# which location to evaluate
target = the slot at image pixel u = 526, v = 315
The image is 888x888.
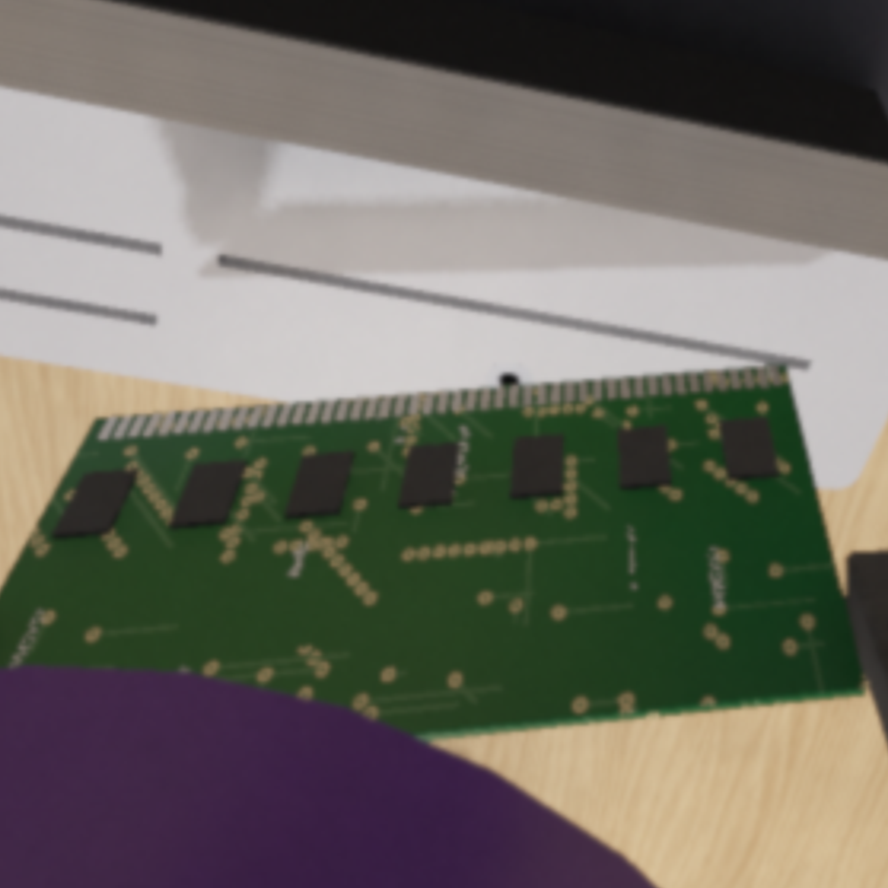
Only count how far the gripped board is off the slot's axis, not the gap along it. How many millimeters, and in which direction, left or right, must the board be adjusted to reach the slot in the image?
9.4 mm, right
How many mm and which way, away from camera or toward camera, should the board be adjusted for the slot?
2.4 mm away from the camera.
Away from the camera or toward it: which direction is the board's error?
Toward the camera.
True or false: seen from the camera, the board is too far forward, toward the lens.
True
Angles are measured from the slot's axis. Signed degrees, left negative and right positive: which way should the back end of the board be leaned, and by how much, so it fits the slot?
-3°
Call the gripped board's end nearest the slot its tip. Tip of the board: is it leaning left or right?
Left.
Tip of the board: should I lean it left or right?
Right.
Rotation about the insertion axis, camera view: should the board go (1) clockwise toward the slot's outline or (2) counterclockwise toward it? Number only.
1
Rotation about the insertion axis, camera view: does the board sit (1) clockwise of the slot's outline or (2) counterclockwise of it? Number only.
2
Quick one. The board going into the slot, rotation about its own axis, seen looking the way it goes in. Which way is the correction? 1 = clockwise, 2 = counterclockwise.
1
